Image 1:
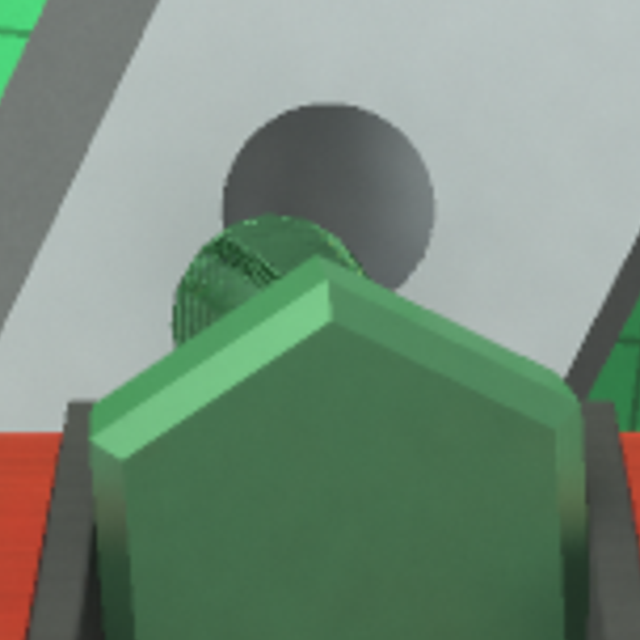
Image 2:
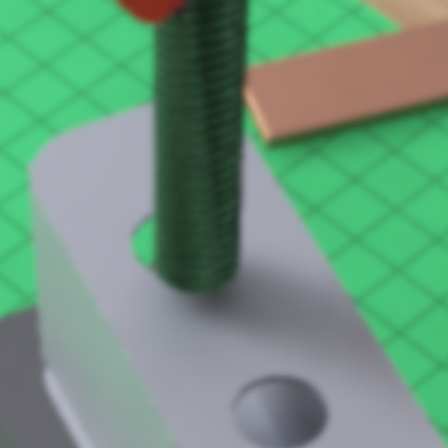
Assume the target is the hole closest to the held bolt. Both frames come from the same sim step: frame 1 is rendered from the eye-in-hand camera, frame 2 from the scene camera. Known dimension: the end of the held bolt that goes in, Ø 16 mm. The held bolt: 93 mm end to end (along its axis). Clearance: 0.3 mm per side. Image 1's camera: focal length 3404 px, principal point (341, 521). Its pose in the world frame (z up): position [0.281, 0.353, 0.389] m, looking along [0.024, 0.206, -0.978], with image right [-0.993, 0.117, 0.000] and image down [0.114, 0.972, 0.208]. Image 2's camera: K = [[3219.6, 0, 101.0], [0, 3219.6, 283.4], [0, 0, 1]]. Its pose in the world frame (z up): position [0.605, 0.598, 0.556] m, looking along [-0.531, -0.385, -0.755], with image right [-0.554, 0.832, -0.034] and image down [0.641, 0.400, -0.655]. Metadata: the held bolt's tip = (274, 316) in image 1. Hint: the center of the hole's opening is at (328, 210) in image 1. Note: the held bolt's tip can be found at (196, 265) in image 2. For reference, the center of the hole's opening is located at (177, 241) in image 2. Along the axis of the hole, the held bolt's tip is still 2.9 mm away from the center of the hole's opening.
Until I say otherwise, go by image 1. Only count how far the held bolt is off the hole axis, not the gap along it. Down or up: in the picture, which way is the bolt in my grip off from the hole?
down

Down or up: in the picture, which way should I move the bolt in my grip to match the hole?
up

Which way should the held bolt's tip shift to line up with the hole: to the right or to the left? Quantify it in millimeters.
4.2 mm right

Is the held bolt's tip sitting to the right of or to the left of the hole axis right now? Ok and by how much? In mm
4.2 mm left

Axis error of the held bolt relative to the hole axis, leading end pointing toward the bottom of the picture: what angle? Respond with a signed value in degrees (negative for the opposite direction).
1

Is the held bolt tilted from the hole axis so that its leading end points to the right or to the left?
left

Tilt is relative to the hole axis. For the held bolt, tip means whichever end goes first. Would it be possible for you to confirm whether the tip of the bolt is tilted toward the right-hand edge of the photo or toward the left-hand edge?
It is tilted toward the left-hand edge.

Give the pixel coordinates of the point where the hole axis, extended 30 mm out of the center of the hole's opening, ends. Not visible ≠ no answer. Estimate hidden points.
(326, 263)

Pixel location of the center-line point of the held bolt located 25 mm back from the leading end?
(288, 365)

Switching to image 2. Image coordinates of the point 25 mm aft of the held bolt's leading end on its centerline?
(198, 162)

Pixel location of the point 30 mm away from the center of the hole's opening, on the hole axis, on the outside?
(174, 125)

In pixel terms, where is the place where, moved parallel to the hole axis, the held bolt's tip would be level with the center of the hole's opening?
(196, 275)

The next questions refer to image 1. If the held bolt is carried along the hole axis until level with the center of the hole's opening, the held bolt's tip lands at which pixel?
(275, 311)
